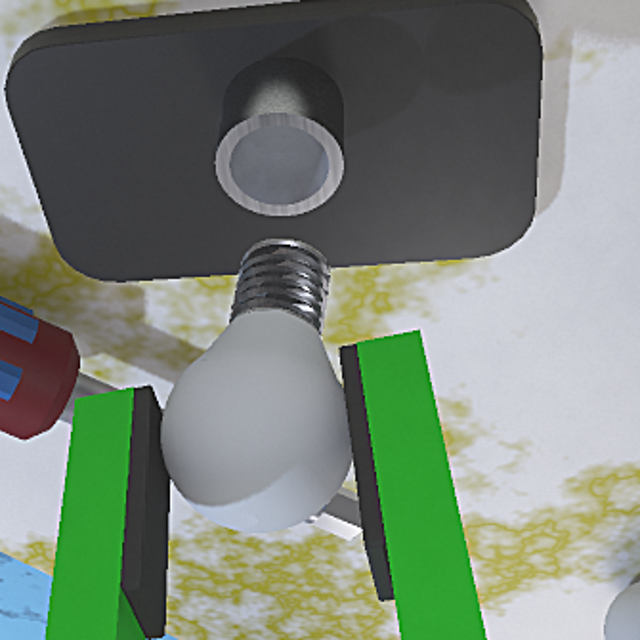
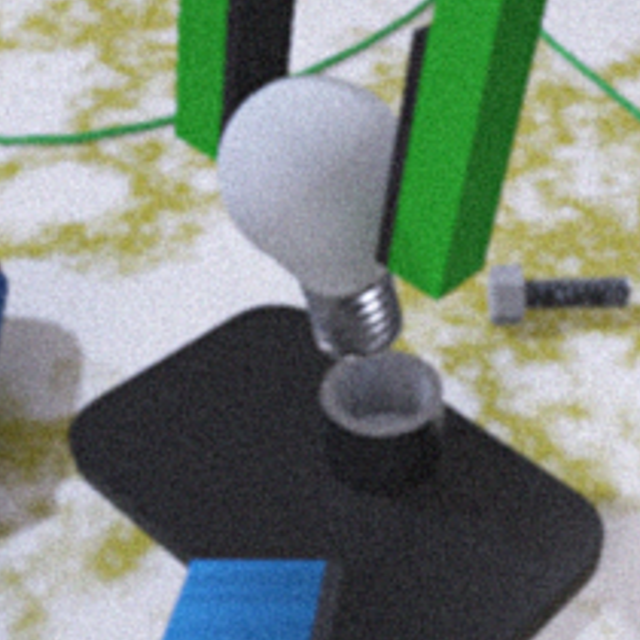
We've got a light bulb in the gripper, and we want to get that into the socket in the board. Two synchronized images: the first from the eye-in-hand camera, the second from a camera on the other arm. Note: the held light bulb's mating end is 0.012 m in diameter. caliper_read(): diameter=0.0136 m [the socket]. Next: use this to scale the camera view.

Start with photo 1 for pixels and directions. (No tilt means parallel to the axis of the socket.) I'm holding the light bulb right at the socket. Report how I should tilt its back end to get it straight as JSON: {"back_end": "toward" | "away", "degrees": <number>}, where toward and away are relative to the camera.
{"back_end": "toward", "degrees": 8}
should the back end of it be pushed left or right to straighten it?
right
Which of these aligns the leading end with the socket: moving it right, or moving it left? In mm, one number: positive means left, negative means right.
1.7
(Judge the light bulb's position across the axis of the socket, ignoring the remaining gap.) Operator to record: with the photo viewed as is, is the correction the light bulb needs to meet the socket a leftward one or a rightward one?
Leftward
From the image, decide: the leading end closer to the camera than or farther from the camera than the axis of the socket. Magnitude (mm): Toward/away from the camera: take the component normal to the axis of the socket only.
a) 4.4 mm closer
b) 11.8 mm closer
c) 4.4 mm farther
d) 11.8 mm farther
c
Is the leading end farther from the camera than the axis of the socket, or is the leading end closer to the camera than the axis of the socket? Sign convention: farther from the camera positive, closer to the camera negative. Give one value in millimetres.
4.4
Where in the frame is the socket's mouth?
(279, 166)
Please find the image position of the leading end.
(286, 266)
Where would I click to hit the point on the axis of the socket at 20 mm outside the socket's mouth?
(272, 266)
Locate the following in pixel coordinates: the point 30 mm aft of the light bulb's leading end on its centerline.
(253, 463)
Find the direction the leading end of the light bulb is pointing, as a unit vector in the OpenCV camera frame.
[0.16, -0.82, 0.55]
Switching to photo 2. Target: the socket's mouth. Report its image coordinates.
(383, 390)
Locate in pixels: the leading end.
(361, 331)
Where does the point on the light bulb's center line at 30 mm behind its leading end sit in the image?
(311, 145)
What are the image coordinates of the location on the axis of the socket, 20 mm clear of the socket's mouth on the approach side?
(380, 284)
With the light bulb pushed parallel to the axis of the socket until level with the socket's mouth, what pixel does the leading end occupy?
(364, 410)
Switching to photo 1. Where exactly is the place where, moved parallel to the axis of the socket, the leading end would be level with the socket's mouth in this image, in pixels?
(290, 192)
